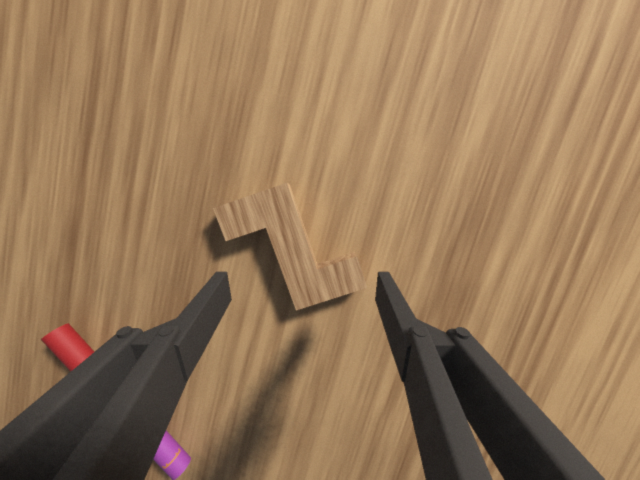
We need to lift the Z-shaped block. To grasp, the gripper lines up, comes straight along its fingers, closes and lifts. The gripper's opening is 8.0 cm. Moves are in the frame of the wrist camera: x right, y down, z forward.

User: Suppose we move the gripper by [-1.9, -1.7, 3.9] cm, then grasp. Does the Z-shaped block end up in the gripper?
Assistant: No.

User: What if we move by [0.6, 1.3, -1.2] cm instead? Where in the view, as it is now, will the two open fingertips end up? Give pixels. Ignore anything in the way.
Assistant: [233, 315] and [393, 316]

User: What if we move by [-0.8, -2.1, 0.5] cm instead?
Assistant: [218, 248] and [360, 248]
